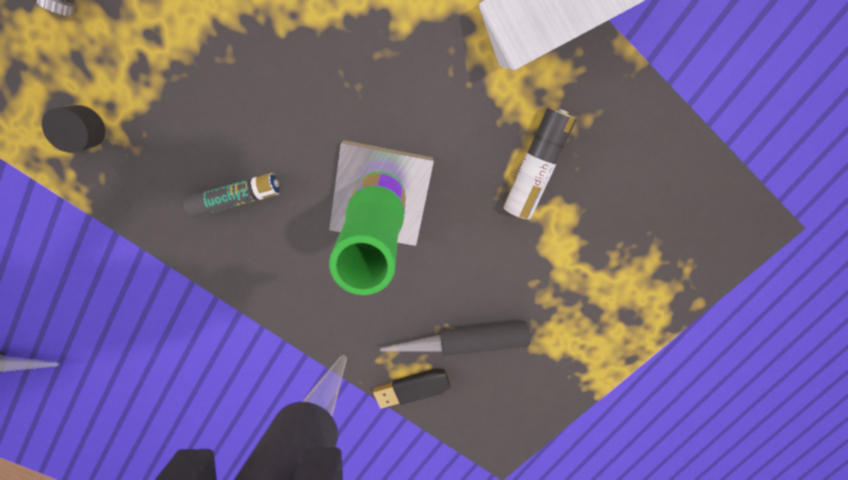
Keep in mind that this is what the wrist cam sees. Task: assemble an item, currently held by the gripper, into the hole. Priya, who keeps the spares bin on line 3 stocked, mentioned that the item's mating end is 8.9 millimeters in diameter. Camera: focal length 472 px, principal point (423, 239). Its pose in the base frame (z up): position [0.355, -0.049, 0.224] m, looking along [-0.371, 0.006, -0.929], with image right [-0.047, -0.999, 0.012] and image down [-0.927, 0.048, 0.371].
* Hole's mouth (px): (362, 266)
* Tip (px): (343, 358)
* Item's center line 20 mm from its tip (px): (323, 396)
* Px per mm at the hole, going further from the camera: 2.8
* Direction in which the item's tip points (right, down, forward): [0.06, -0.20, 0.98]

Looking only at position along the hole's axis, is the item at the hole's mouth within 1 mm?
No
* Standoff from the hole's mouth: 29.0 mm
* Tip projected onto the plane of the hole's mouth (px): (356, 305)
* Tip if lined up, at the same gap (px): (350, 312)

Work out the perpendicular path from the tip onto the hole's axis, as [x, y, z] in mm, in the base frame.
[14.1, -3.3, 0.0]

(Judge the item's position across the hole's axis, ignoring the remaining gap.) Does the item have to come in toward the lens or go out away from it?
in

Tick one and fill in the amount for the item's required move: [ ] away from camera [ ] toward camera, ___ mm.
Toward camera, 14.4 mm

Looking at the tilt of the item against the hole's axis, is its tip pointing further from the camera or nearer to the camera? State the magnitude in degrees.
8.8 degrees further

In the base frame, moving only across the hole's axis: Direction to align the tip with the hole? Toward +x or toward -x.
+x

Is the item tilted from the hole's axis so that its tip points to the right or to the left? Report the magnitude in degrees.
6.9 degrees right

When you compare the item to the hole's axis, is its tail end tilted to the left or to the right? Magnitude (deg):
6.9 degrees left
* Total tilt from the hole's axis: 11.2 degrees
